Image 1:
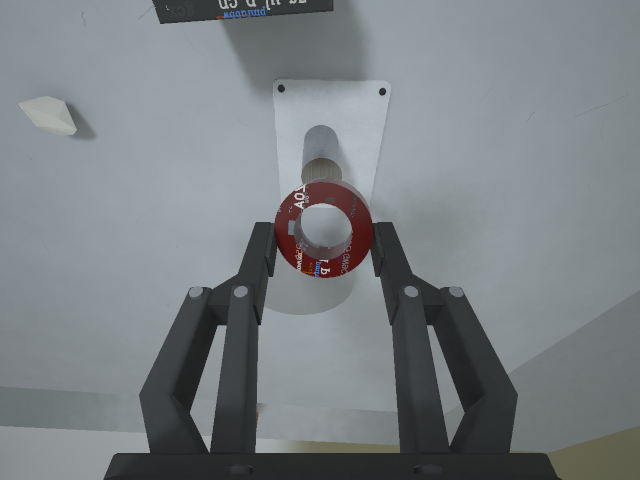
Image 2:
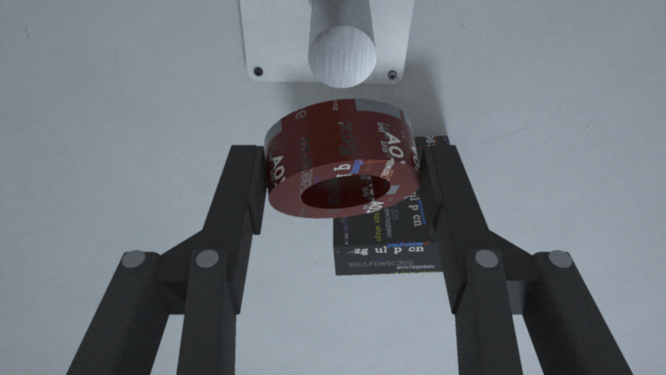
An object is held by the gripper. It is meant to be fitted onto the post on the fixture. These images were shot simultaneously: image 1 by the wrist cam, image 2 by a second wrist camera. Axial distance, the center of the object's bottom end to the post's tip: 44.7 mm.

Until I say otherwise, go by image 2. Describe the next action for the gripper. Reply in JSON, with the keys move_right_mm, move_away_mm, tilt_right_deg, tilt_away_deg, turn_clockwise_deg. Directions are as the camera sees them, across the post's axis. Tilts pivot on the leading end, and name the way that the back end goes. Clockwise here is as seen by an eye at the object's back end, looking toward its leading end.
{"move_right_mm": 2.0, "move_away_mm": -1.1, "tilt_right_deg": -7, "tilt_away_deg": -24, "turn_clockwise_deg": 0}
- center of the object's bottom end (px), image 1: (326, 222)
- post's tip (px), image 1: (321, 177)
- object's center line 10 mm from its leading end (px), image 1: (324, 228)
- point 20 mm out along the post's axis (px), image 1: (321, 195)
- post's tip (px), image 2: (342, 58)
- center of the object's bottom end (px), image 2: (337, 138)
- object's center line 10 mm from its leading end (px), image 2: (342, 169)
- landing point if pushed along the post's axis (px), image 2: (336, 61)
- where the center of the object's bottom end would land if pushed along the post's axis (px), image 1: (324, 175)
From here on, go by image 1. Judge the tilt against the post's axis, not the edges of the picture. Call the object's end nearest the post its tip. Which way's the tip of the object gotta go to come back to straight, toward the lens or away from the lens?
Toward
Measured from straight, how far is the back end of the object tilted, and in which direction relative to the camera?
24°, toward the camera
